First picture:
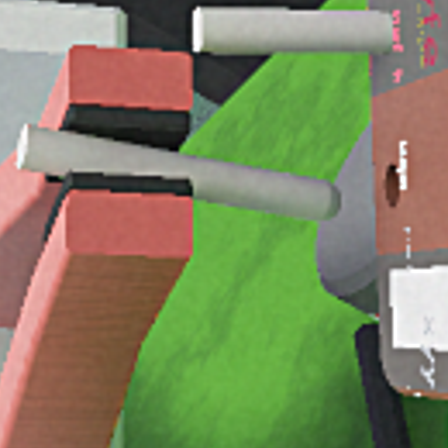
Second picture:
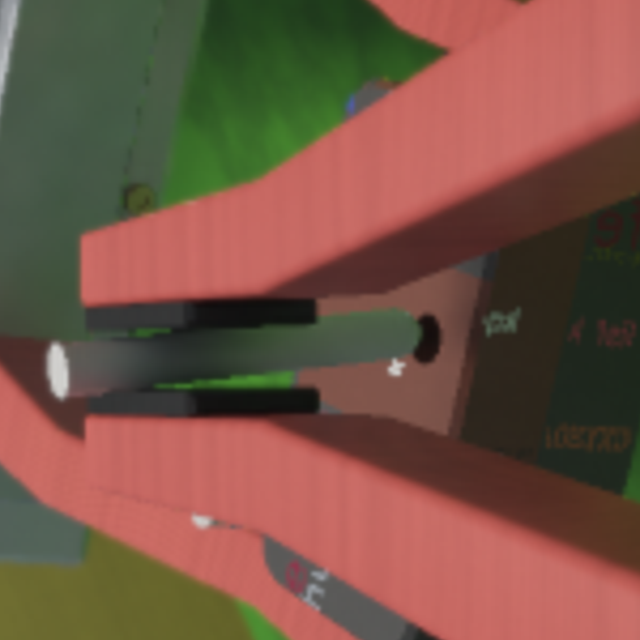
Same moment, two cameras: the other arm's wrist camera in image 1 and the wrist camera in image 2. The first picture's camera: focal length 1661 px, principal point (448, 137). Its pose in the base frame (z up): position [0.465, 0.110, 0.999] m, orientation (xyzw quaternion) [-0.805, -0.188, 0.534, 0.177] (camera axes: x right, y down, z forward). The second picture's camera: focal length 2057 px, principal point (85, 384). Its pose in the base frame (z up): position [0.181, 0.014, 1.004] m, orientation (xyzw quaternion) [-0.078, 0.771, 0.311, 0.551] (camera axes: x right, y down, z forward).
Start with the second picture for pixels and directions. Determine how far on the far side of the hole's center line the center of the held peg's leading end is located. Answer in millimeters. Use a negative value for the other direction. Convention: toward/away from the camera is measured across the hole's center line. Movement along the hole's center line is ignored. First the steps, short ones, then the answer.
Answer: The second picture: tip at (416, 331), hole at (425, 339)
The first picture: tip at (339, 204), hole at (392, 185)
Let g be the gap along the axis, d the offset away from the second picture's camera, and s the offset downward in the second picture
s ≈ -0.6 mm
In the second picture it looks 0.8 mm out along the axis: 0.81 g + 0.59 d = 0.8
In the first picture it looks 5.2 mm out along the axis: 0.94 g - 0.32 d + 0.09 s = 5.2
Solving: g = 4.1 mm, d = -4.3 mm
Answer: -4.3
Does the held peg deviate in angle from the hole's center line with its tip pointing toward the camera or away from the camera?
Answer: toward
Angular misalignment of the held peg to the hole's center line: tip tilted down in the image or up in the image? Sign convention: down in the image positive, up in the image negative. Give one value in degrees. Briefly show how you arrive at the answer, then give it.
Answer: Tip at (416, 331)
30 mm back along its center line: (77, 369)
If it were straight, that would be at (94, 305)
The difference has a component of 65.6 px down in the image
At about 13.02 px/mm, that's 65.6 / 13.02 = 5.0 mm
Its rear end leans asin(5.0 / 30) = 10° that way, so its tip points up in the image
Answer: -10
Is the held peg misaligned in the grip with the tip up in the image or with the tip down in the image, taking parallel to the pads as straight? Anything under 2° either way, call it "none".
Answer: up
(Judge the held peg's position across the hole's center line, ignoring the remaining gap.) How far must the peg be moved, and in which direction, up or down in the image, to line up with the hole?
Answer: 0.6 mm down
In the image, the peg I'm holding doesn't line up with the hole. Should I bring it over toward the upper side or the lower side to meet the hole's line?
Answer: lower
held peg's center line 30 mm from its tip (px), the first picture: (39, 149)
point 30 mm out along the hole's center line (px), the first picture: (82, 192)
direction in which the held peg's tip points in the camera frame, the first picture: [0.90, 0.18, 0.40]
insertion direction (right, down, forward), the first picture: [0.93, -0.01, 0.36]
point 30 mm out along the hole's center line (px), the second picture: (115, 315)
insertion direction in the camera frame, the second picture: [0.89, 0.05, 0.45]
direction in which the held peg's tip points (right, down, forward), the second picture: [0.93, -0.11, 0.34]
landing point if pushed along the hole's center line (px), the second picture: (457, 334)
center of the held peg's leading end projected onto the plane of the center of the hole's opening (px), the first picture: (379, 203)
